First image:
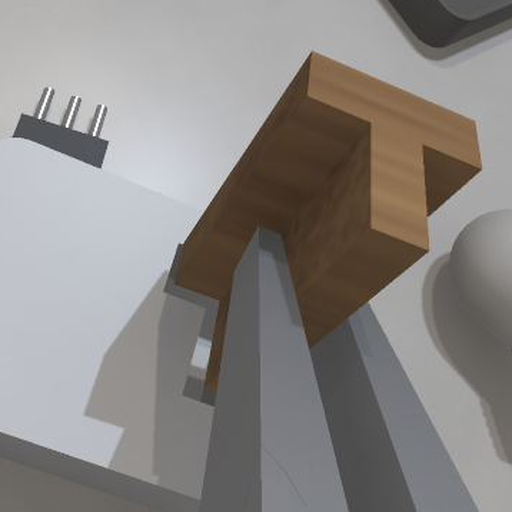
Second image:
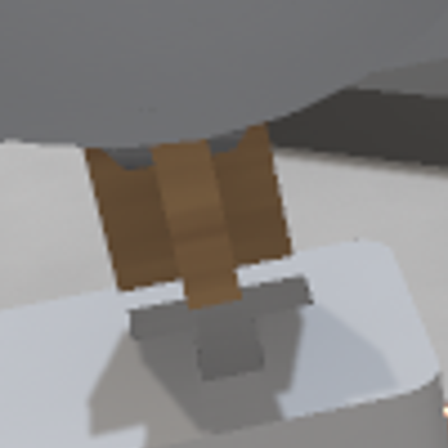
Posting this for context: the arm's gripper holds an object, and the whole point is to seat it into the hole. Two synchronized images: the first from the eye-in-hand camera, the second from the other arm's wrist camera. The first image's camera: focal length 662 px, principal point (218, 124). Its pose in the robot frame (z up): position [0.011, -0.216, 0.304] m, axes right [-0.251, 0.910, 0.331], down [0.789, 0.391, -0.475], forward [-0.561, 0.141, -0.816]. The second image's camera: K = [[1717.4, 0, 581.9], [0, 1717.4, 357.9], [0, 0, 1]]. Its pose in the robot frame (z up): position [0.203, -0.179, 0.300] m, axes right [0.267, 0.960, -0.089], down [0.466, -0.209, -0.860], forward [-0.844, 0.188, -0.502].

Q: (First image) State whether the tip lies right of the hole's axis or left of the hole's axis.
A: left
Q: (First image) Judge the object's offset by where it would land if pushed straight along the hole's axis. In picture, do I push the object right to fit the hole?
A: Yes
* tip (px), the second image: (208, 281)
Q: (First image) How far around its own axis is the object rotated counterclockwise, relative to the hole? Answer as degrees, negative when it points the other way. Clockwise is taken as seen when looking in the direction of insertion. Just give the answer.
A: +2
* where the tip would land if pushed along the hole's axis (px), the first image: (218, 336)
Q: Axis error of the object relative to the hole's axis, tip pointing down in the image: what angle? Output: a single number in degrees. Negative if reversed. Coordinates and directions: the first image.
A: +10
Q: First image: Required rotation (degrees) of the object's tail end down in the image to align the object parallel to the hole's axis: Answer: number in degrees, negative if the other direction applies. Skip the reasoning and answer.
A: +10
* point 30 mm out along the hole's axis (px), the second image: (184, 147)
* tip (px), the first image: (235, 325)
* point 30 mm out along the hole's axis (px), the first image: (286, 289)
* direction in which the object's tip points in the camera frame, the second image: [0.14, 0.93, 0.34]
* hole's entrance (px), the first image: (223, 331)
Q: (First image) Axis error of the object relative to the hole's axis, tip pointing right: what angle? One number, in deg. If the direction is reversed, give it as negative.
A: -2
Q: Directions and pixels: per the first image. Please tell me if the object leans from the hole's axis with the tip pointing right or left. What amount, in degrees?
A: left, 2°
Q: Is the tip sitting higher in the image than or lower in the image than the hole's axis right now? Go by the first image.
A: lower
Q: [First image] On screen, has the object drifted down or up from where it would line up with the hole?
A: Down
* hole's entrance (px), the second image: (225, 332)
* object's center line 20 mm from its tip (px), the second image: (178, 148)
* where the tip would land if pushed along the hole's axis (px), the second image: (221, 337)
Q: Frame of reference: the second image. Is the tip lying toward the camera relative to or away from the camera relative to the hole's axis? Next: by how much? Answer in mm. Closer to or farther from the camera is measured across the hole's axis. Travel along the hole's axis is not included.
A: toward, 1.4 mm
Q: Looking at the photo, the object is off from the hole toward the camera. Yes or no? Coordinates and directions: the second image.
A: Yes
